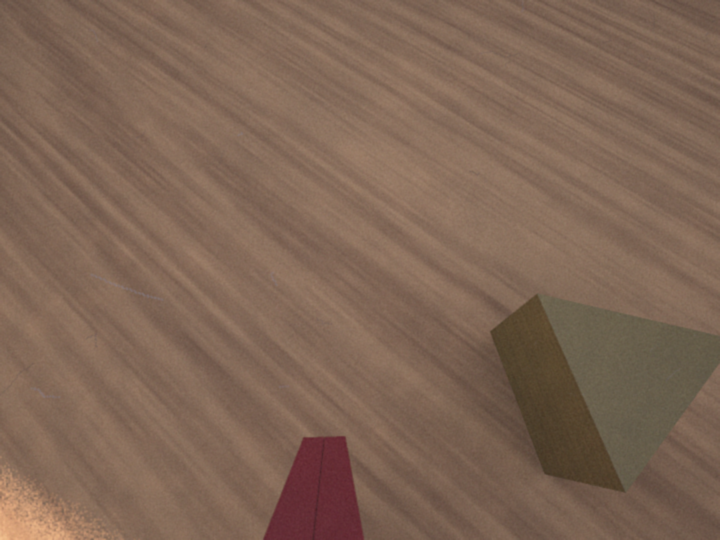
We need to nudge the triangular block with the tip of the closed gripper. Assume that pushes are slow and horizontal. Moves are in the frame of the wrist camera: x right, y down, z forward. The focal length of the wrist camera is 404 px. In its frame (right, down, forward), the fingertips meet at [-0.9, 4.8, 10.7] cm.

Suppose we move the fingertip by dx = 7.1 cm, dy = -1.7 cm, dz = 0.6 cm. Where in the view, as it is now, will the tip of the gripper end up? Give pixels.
[582, 382]

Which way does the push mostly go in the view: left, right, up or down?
right

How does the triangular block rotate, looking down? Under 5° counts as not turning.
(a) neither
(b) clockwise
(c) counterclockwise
a

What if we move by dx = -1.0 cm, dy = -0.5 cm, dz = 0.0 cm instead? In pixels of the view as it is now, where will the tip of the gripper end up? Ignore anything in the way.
[290, 435]
